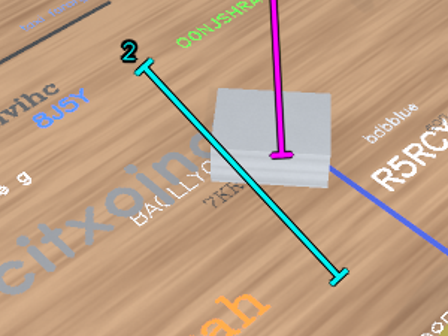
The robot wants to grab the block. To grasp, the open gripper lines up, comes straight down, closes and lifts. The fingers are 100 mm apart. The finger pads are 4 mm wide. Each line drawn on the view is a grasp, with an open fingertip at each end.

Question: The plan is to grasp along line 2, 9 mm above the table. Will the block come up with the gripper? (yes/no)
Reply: no
